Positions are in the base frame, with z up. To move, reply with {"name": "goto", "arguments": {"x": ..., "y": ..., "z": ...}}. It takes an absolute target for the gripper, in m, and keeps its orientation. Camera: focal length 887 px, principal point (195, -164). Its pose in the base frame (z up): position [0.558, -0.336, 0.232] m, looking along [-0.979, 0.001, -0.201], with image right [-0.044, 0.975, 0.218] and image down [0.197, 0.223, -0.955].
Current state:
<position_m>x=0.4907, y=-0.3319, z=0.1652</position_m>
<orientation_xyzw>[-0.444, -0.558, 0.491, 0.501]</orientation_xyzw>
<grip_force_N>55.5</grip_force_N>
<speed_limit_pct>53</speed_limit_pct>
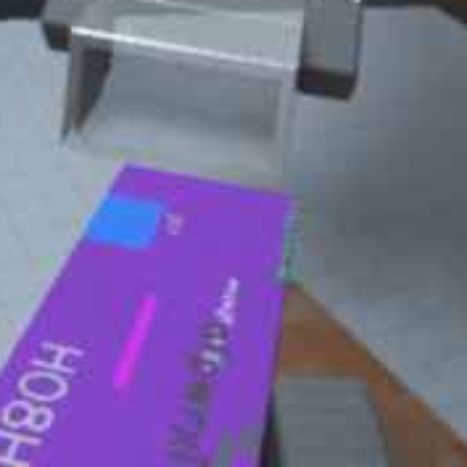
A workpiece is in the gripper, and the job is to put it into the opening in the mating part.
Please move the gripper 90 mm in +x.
{"name": "goto", "arguments": {"x": 0.5807, "y": -0.3319, "z": 0.1652}}
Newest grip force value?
55.5 N
